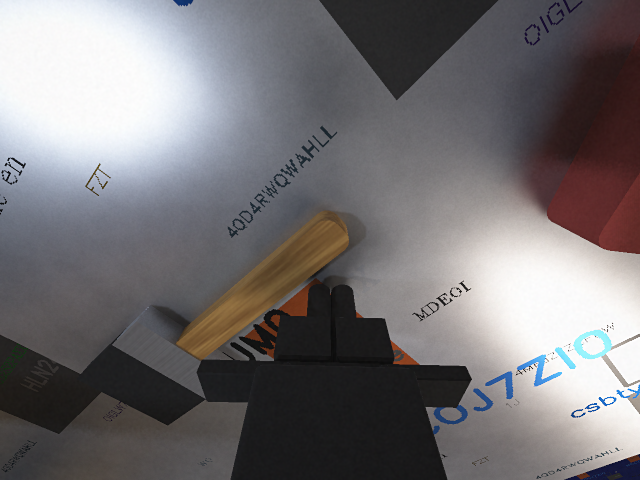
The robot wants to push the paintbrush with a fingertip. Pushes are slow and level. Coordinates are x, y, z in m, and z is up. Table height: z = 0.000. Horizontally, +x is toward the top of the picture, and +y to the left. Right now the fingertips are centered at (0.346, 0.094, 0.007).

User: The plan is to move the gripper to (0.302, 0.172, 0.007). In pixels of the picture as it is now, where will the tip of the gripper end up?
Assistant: (198, 355)

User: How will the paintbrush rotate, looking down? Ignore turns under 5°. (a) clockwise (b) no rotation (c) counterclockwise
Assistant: b

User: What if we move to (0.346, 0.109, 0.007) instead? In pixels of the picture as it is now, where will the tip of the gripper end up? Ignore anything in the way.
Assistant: (300, 297)

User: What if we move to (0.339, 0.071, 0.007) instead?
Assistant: (371, 308)

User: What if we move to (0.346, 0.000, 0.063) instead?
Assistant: (609, 405)

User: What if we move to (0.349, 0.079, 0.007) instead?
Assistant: (359, 292)
